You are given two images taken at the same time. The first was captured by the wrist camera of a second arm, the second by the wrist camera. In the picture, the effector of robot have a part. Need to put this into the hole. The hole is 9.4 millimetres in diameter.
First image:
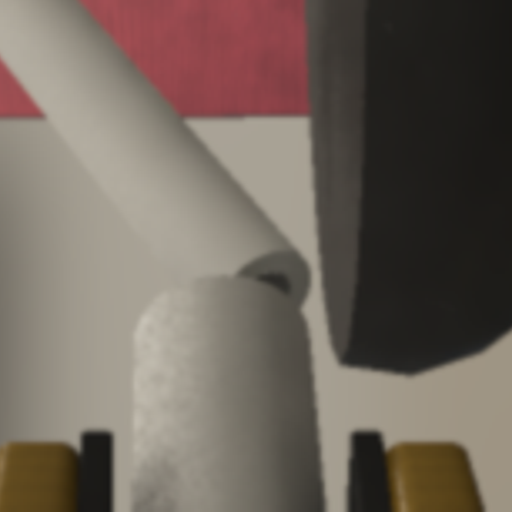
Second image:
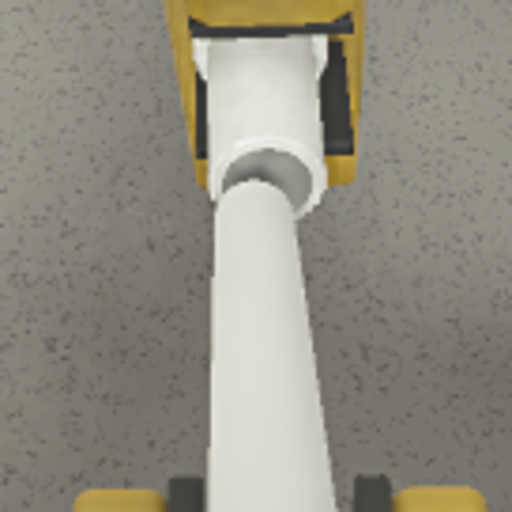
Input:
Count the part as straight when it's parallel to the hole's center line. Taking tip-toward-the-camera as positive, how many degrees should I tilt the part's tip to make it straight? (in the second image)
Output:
29 degrees
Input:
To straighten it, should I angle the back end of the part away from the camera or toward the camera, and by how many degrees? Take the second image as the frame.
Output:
Away from the camera, 29 degrees
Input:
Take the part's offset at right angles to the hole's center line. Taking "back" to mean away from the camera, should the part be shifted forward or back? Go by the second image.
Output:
forward
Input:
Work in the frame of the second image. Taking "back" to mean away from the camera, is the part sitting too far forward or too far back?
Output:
too far back
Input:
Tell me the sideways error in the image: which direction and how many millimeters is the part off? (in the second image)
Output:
Left, 1.5 mm
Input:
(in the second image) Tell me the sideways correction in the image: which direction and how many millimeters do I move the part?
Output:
Right, 1.5 mm
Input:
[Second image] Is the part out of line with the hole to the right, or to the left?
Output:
left
